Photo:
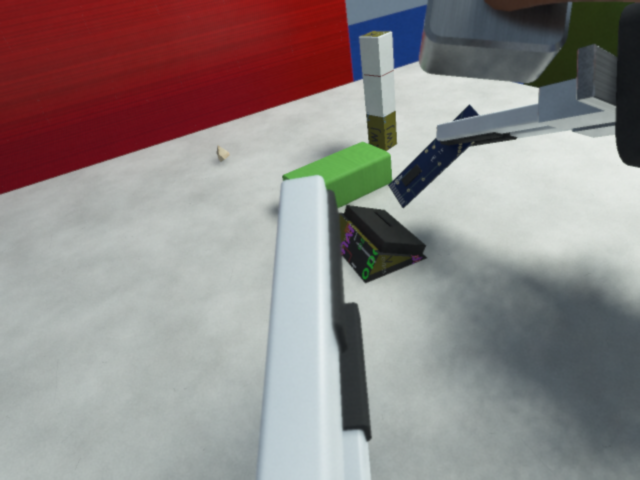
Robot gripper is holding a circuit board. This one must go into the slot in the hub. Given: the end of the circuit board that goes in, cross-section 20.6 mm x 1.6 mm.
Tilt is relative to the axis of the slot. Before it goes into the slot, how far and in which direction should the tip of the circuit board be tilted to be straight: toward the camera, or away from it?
5.5° toward the camera

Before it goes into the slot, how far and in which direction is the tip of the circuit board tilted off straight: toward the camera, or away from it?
5.5° away from the camera

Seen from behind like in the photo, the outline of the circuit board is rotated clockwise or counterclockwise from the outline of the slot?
counterclockwise

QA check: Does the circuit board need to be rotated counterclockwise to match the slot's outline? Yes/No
No

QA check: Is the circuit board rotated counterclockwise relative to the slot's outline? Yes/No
Yes

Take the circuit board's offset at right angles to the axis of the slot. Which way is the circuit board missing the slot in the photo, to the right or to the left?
It's missing it to the right.

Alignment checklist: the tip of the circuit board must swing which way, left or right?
right

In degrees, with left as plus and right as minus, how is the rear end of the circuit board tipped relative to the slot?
-23.3°

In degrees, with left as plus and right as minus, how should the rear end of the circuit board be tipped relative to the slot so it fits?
+23.3°

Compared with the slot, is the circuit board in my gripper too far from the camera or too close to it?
It's too far from the camera.

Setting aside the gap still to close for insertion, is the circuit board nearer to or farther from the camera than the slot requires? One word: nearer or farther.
farther

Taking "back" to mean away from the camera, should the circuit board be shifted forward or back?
forward
